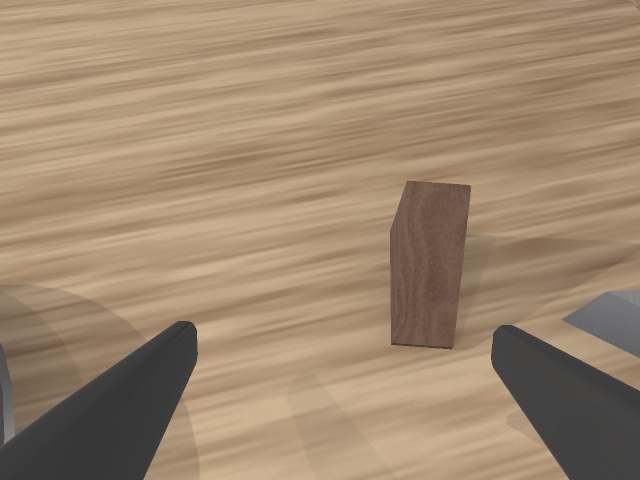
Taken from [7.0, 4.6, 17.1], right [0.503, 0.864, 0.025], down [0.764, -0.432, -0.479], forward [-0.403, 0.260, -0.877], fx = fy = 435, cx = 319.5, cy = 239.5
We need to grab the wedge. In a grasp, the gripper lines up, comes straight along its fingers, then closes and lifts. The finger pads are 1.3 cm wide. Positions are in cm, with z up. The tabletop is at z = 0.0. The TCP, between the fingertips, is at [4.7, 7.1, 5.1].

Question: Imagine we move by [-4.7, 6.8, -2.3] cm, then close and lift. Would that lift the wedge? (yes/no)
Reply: yes

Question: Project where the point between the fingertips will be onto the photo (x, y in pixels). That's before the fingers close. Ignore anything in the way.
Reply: [422, 177]

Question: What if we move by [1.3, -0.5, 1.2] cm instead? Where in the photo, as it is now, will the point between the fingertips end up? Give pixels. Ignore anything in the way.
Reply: [362, 387]

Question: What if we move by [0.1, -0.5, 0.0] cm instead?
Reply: [331, 355]

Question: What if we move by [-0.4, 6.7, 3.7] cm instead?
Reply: [579, 158]
